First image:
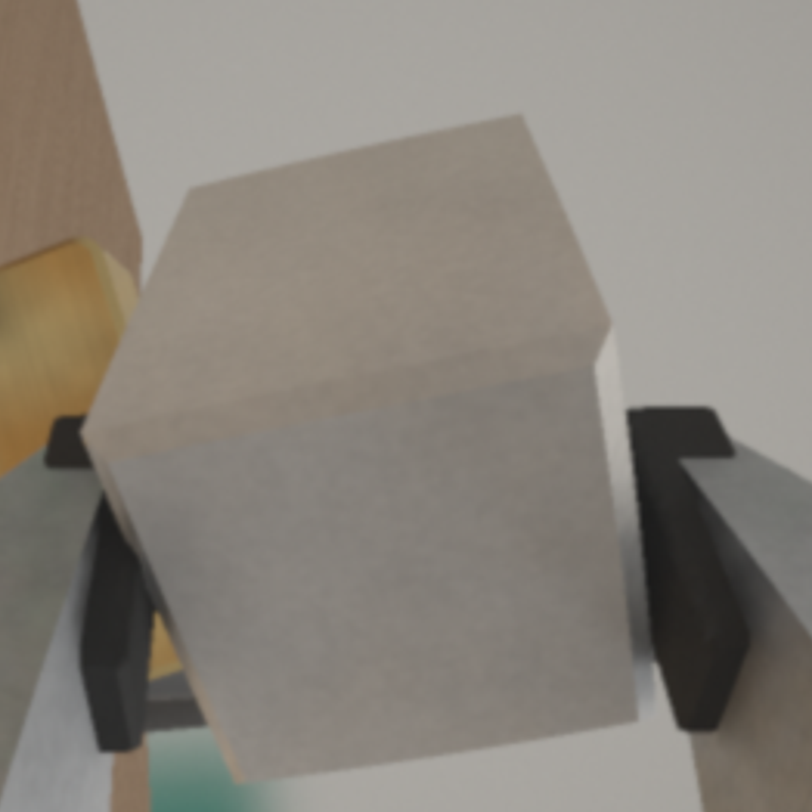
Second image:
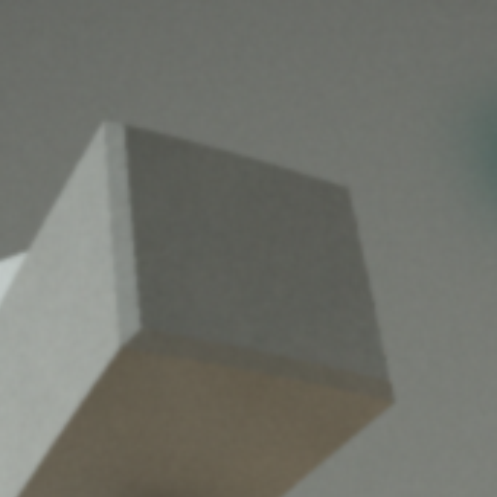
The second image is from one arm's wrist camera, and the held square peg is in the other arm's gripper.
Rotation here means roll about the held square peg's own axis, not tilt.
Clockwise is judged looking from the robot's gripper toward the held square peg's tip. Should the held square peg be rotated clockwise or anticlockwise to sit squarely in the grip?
clockwise
